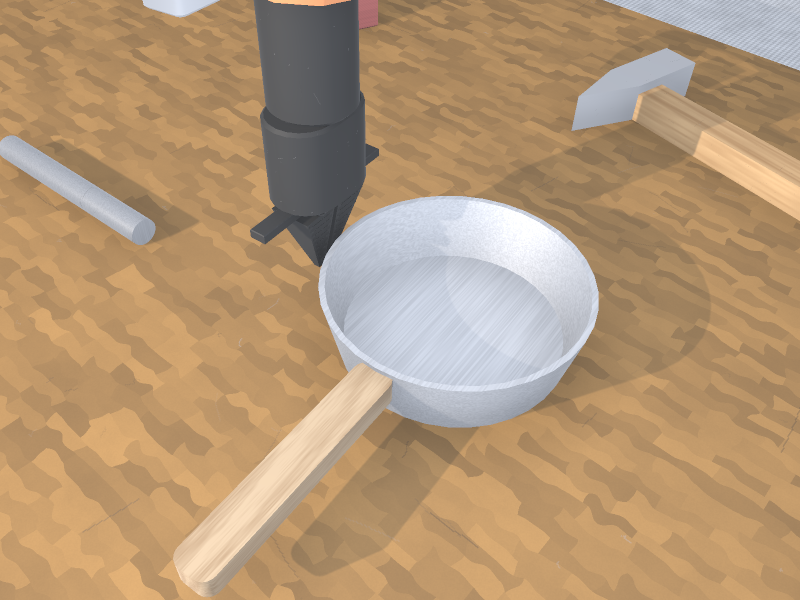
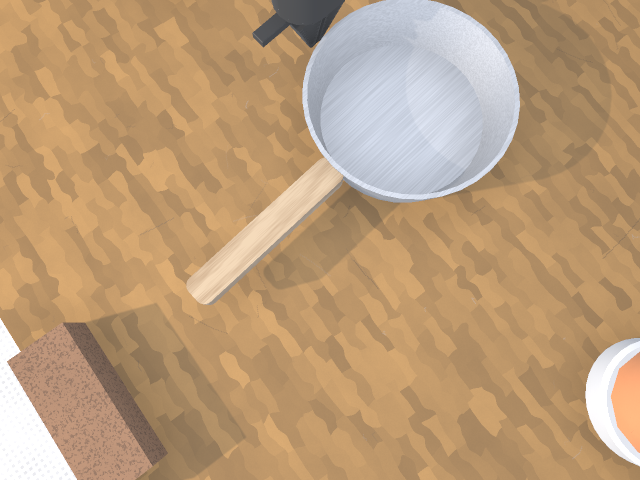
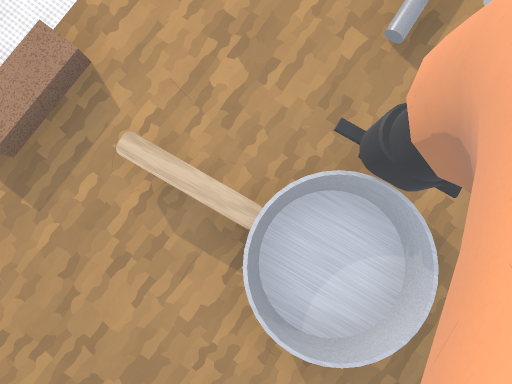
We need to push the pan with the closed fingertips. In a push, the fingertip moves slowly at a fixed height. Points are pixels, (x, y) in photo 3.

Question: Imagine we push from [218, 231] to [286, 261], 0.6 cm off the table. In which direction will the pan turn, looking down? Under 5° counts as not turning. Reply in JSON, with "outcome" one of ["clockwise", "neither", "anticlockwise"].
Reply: {"outcome": "anticlockwise"}
